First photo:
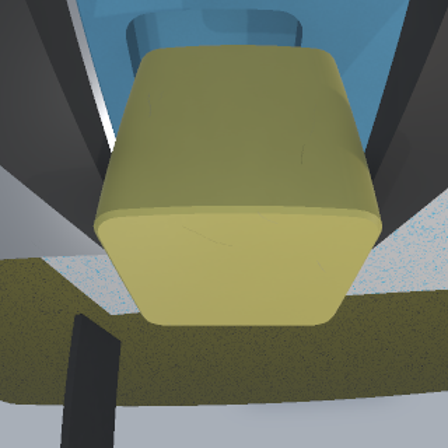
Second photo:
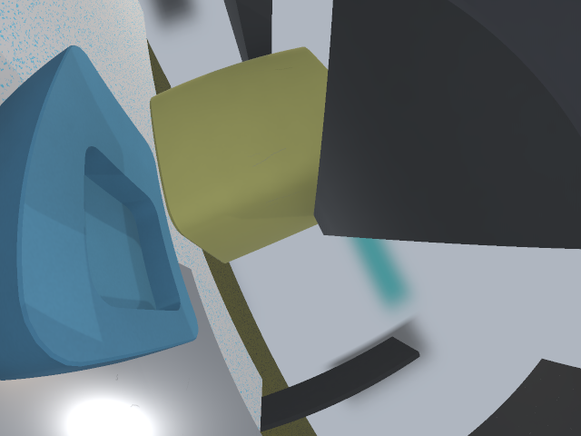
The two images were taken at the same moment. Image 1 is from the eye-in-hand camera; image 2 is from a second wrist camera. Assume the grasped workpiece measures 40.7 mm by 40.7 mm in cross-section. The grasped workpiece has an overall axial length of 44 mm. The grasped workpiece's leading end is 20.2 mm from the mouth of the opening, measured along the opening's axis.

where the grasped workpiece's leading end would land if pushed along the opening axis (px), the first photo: (238, 74)
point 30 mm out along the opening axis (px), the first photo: (209, 150)
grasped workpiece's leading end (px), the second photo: (186, 187)
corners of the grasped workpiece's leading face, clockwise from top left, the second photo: (148, 95), (193, 168), (224, 264), (171, 227)
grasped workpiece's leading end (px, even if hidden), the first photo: (238, 117)
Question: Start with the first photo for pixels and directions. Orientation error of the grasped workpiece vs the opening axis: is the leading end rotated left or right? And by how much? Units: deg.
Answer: 0°
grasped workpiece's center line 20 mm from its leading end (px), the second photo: (251, 159)
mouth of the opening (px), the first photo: (214, 79)
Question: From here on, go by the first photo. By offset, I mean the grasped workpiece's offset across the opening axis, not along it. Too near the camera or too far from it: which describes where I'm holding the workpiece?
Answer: Too near the camera.
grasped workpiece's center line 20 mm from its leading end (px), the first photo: (238, 177)
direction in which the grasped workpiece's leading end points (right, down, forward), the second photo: [-0.91, 0.38, -0.14]
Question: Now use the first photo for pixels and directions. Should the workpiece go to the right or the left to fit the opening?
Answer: It should go to the left.
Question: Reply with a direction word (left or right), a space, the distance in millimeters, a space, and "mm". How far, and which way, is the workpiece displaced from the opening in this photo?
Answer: right 6.1 mm
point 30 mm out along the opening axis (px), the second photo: (226, 194)
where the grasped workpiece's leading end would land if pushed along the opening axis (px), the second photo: (127, 214)
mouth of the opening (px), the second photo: (133, 235)
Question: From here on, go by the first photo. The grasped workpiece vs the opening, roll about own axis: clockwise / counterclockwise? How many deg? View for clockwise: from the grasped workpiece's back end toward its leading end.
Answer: 1° counterclockwise
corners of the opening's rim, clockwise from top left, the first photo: (121, 16), (305, 12), (287, 138), (147, 139)
